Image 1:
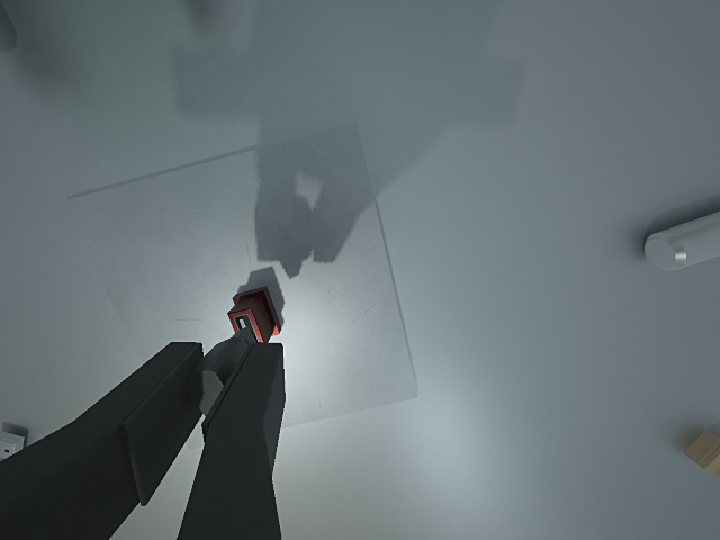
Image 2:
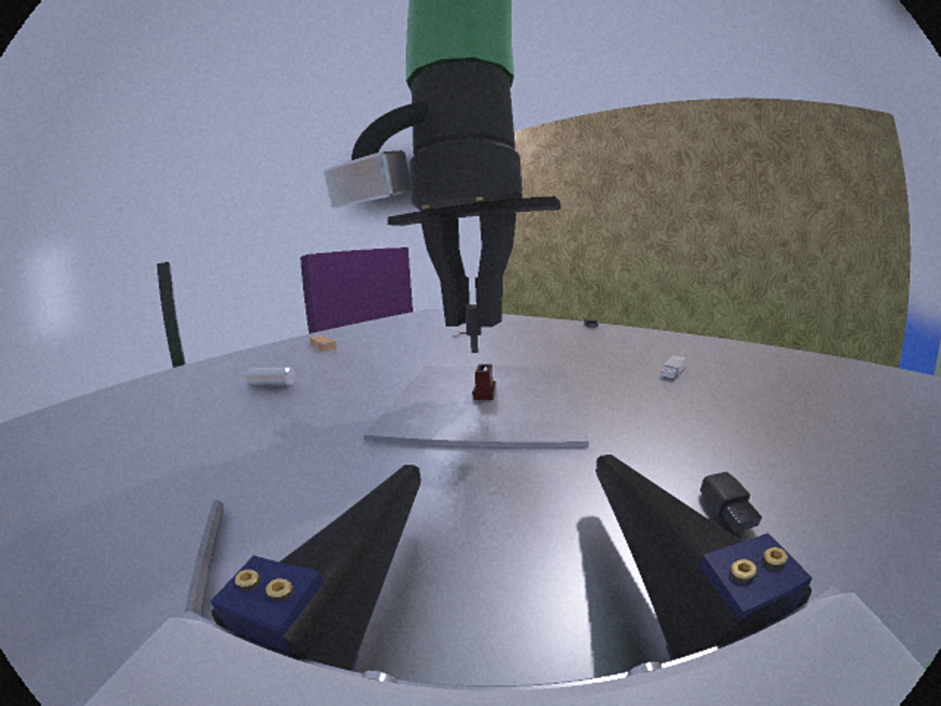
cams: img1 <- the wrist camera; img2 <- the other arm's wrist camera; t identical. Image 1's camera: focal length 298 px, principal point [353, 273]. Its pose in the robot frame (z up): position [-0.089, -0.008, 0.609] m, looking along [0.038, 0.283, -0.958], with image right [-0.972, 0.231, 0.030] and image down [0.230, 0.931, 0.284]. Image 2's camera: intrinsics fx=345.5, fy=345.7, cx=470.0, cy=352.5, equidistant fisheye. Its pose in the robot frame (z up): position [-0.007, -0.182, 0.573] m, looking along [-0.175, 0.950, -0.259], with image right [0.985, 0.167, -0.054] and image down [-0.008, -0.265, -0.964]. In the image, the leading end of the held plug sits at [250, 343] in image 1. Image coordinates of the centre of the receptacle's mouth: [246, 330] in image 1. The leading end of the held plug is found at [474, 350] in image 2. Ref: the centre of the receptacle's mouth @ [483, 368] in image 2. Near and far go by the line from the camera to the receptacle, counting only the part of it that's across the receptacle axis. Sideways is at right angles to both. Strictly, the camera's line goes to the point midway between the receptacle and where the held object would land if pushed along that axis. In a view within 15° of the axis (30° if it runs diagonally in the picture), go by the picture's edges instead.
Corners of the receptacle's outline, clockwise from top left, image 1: [234, 317], [247, 314], [258, 343], [246, 346]
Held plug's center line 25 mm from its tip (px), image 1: [219, 386]
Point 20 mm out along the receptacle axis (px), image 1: [227, 359]
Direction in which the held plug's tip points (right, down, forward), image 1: [0.00, -0.23, 0.97]
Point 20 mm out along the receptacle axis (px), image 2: [482, 338]
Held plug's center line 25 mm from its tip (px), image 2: [472, 313]
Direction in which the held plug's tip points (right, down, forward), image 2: [0.05, 0.95, 0.32]
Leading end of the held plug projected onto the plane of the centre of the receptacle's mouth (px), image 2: [475, 368]
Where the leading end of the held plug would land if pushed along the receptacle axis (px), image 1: [260, 327]
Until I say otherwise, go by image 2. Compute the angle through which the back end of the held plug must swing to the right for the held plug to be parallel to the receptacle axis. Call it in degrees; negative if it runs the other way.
-1
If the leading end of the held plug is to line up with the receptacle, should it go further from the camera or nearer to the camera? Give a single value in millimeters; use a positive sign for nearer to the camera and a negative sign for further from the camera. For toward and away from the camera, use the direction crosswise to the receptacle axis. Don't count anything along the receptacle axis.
0.6
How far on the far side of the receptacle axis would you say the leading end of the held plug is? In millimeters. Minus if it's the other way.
0.6
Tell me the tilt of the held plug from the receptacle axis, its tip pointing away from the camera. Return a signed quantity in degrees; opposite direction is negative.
3
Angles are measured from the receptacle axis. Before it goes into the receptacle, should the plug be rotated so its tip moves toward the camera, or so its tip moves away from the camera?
It should be rotated so its tip moves toward the camera.
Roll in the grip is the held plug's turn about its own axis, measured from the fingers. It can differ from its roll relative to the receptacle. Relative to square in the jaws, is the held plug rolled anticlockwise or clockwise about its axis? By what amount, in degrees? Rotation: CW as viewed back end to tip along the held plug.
Anticlockwise, 26°
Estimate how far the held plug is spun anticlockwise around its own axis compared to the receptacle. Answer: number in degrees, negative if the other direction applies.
11
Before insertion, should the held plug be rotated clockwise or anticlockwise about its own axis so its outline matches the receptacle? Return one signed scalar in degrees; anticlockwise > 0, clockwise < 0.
-11
